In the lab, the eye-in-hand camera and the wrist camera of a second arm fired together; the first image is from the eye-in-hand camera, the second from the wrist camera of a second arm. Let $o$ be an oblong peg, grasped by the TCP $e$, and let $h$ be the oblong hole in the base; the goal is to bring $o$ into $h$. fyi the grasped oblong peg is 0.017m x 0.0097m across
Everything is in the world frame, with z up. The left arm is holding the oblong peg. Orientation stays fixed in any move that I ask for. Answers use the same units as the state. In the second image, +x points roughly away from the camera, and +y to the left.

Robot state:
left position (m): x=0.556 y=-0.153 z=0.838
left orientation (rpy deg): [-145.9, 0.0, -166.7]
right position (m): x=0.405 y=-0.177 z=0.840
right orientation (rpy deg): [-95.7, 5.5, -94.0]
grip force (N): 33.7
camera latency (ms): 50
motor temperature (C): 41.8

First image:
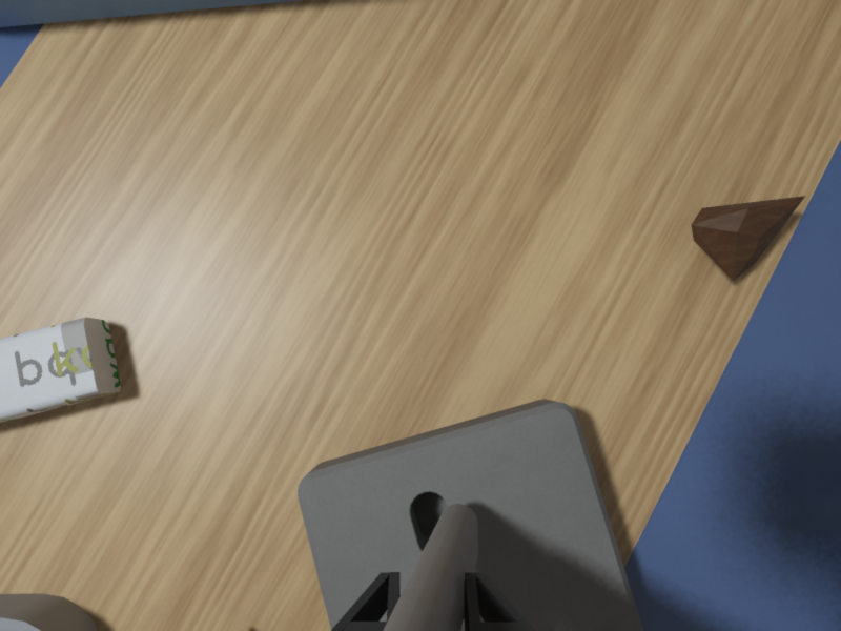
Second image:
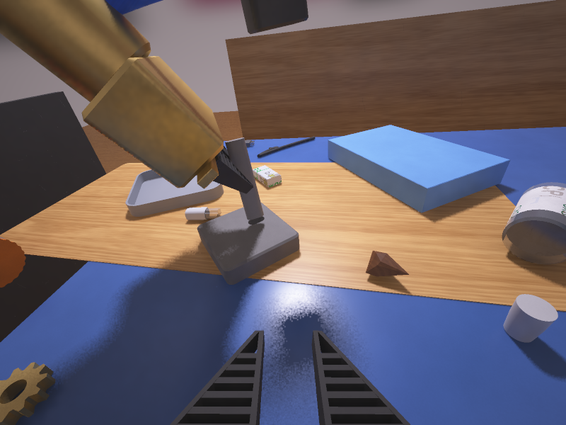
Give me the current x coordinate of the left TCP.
0.556
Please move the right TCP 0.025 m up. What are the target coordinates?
x=0.405 y=-0.177 z=0.865
